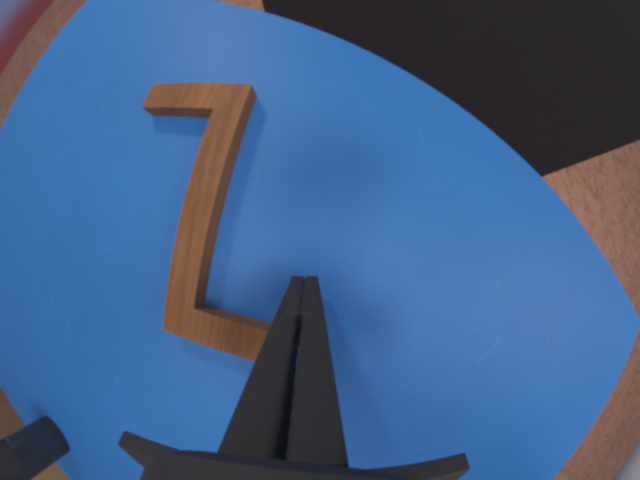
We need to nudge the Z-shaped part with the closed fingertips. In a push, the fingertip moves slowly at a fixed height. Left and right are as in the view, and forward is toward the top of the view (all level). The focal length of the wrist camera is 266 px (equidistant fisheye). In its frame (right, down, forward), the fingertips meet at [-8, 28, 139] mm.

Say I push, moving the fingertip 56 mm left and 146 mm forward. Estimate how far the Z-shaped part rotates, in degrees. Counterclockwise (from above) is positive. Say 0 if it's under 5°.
13
